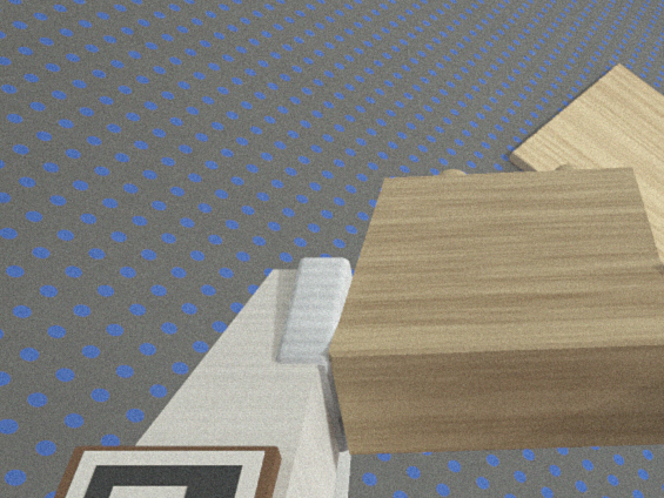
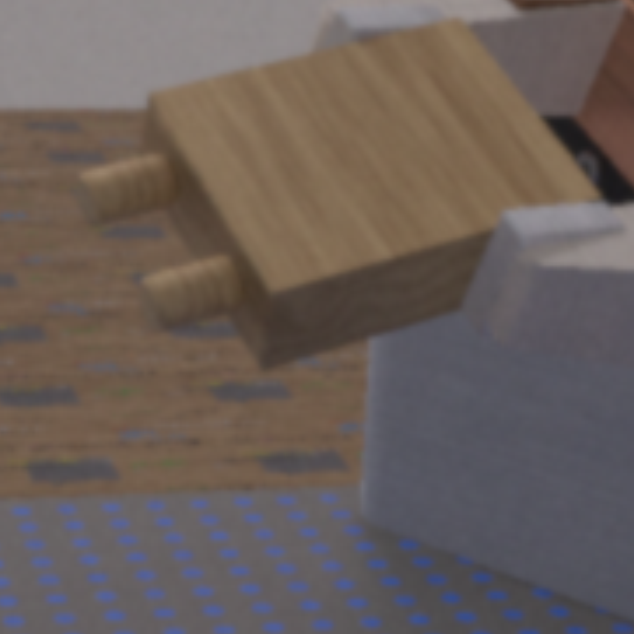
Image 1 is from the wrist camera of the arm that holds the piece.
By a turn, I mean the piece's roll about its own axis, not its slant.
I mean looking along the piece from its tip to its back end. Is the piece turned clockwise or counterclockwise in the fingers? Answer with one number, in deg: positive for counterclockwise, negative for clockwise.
-3

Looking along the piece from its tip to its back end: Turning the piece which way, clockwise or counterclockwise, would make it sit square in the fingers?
counterclockwise
